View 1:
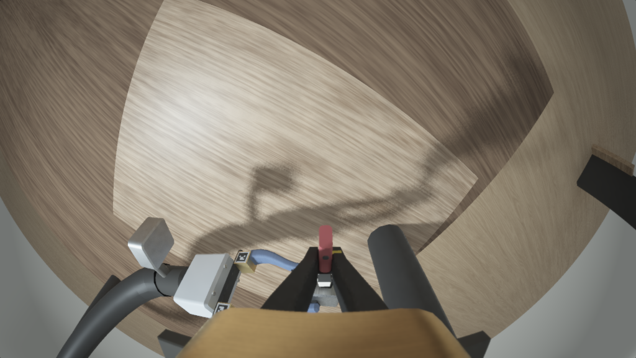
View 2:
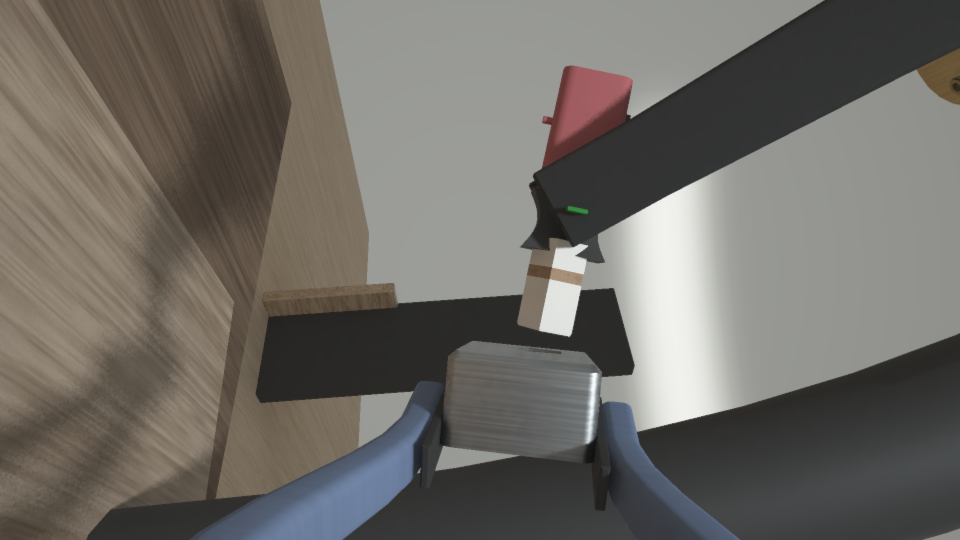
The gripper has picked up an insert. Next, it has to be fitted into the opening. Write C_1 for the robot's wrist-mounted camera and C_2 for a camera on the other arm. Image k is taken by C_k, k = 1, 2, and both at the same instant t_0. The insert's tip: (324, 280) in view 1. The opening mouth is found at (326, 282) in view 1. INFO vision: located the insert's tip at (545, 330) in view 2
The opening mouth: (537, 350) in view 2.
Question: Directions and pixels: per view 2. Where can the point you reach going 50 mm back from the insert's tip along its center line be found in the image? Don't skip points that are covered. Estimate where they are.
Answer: (587, 124)
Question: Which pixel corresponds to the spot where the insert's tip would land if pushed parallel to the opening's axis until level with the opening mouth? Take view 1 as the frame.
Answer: (324, 283)
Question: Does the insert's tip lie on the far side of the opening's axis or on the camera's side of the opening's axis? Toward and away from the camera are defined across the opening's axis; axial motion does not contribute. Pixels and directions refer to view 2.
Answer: camera's side
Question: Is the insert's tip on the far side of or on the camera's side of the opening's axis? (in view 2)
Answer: camera's side
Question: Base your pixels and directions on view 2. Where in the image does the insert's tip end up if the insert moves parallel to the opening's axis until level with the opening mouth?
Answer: (543, 351)
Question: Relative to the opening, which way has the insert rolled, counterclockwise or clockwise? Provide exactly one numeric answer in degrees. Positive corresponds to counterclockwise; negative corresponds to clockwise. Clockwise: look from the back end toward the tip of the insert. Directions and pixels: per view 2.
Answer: +6
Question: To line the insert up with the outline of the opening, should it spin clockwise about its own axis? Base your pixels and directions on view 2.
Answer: yes
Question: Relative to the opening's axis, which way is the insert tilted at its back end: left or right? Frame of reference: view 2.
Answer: right
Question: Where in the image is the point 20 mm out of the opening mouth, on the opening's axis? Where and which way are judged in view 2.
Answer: (545, 267)
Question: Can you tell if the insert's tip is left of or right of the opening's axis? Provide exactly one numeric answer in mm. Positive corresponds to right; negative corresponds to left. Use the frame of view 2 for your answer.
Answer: +1.4
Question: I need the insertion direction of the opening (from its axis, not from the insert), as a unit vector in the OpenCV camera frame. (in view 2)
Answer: [-0.10, 0.99, -0.04]
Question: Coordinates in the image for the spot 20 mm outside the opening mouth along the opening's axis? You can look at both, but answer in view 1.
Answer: (327, 268)
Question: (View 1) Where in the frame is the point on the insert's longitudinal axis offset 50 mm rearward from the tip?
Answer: (325, 247)
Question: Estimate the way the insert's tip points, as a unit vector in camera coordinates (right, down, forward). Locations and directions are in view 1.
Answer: [0.01, 0.76, 0.64]
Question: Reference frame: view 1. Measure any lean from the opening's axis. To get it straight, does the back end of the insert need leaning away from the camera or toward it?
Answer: Away from the camera
